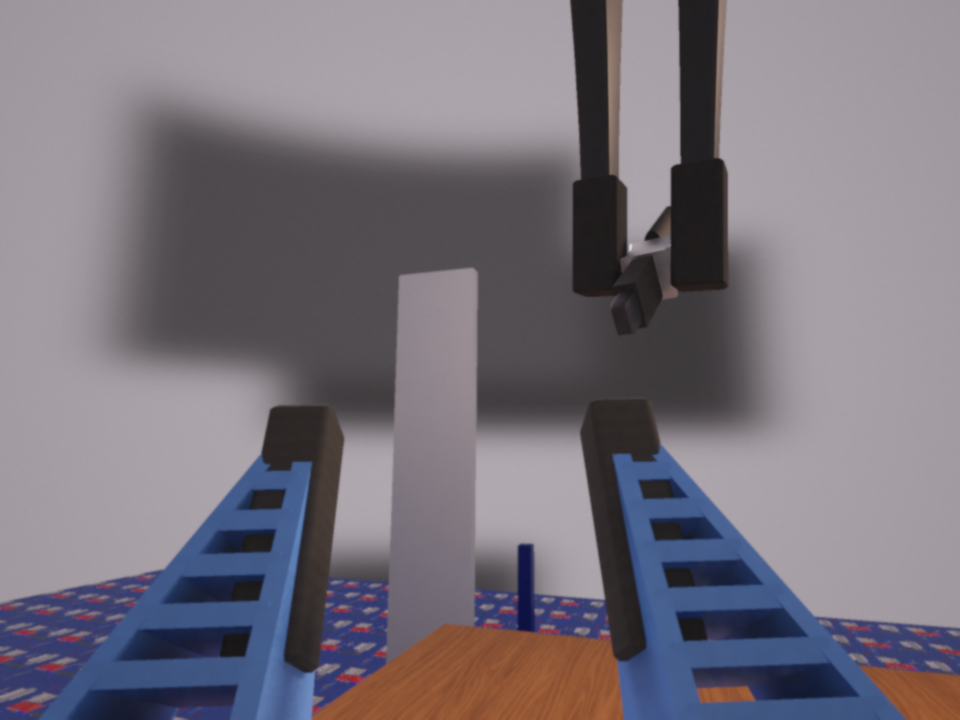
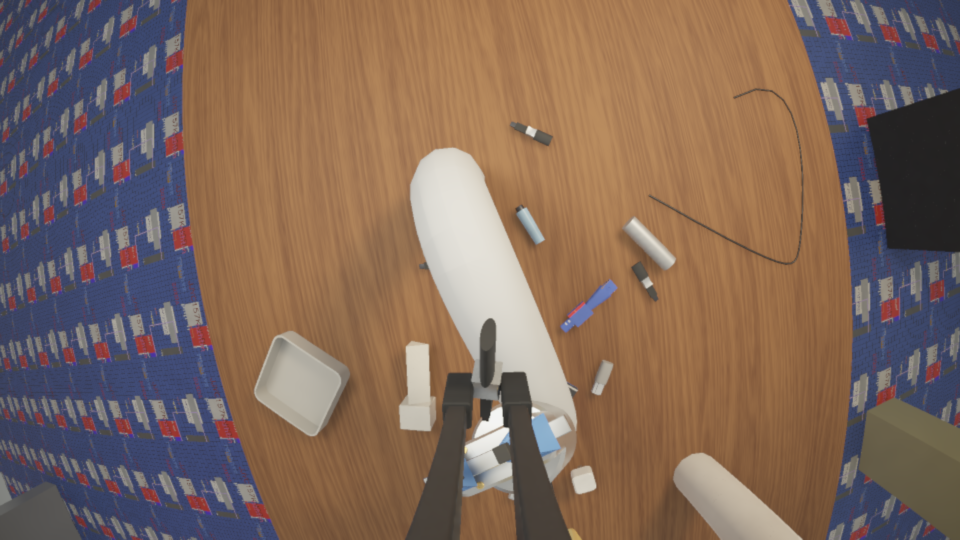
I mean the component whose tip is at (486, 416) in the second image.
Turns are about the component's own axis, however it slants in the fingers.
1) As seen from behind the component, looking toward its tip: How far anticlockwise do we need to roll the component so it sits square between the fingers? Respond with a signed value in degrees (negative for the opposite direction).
8
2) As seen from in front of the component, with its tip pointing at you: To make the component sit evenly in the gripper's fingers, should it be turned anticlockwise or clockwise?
Clockwise
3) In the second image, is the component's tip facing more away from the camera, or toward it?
Away
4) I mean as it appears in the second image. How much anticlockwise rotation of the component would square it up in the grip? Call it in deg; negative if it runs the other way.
8
